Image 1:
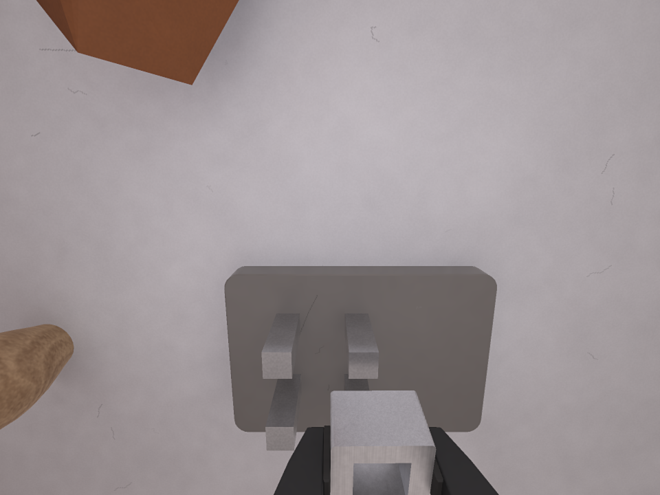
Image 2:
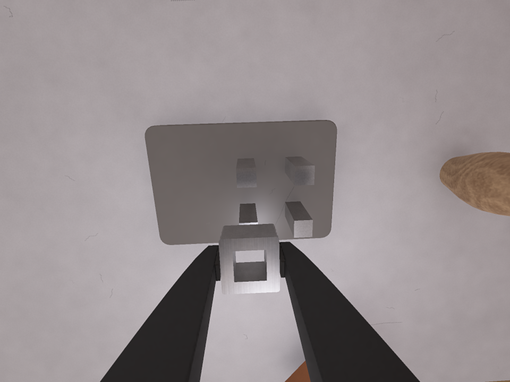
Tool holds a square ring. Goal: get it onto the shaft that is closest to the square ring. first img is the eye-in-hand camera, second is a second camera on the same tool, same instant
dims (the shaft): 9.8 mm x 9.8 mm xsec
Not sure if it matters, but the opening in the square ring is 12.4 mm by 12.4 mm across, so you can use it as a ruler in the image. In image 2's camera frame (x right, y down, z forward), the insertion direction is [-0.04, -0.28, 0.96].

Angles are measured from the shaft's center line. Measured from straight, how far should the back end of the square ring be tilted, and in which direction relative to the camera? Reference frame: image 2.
6°, away from the camera
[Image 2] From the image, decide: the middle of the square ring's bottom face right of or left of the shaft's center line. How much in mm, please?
0 mm
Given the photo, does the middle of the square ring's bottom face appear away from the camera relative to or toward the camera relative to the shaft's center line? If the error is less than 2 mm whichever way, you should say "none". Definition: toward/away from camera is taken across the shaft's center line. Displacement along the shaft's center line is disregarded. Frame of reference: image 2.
Toward
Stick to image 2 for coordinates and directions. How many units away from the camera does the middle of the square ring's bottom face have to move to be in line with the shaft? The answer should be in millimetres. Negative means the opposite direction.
+2
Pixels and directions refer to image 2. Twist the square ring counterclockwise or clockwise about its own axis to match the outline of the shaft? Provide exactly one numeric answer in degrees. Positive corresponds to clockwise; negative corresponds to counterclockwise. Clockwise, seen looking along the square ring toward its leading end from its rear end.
0
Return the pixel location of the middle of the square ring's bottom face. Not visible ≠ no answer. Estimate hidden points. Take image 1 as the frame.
(371, 423)
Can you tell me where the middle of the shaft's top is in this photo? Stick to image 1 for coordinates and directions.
(363, 365)
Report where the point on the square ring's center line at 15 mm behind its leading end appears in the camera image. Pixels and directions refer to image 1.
(380, 479)
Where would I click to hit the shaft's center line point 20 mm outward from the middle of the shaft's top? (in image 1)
(371, 408)
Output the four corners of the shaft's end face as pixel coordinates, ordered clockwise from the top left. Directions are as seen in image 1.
(349, 352), (378, 352), (377, 378), (348, 378)
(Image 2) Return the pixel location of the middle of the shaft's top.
(248, 231)
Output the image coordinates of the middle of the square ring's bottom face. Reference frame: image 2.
(249, 248)
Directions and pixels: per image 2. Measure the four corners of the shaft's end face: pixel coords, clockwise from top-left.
(238, 223), (257, 222), (258, 239), (239, 240)
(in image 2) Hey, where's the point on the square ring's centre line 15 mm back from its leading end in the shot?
(250, 264)
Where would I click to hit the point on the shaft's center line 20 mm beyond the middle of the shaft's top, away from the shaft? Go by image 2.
(249, 250)
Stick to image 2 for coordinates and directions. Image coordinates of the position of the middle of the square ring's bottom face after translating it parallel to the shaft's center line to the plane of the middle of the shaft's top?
(248, 227)
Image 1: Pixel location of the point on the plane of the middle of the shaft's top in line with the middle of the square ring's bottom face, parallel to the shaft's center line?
(363, 372)
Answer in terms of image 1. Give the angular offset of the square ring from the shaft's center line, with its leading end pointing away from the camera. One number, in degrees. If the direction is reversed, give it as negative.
-6
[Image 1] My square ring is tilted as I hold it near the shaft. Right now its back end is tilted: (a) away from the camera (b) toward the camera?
a
